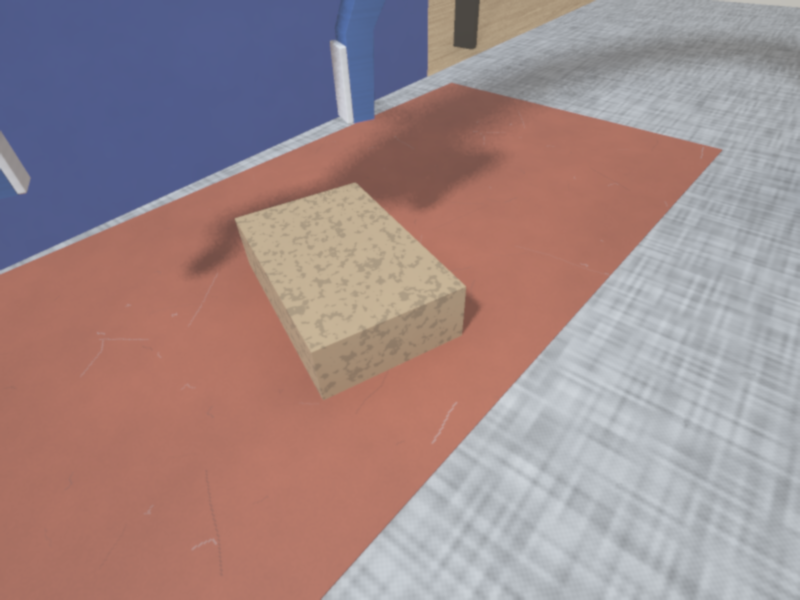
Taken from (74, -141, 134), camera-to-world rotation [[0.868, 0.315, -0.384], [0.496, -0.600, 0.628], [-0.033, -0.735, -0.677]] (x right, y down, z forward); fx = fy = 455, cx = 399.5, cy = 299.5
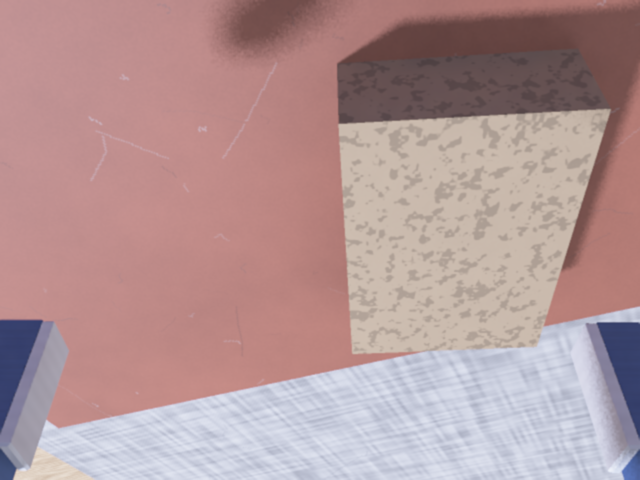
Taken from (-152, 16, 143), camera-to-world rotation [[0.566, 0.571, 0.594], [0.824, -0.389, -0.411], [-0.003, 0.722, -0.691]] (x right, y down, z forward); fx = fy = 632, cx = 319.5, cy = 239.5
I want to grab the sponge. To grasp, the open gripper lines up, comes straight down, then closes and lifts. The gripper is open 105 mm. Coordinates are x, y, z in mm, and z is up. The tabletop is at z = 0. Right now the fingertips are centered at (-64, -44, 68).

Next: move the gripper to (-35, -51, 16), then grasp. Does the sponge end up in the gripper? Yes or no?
No

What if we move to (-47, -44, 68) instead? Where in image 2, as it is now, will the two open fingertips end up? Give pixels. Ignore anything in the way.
(122, 371) and (600, 373)

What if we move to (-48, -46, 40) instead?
(140, 275) and (559, 277)

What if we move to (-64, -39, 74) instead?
(71, 354) and (613, 356)

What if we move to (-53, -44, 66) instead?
(105, 355) and (591, 357)

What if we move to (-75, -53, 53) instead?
(12, 267) and (499, 269)

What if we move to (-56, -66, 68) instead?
(27, 384) and (492, 385)

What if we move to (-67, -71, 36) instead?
(19, 260) and (434, 261)

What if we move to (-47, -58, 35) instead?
(113, 279) and (509, 280)
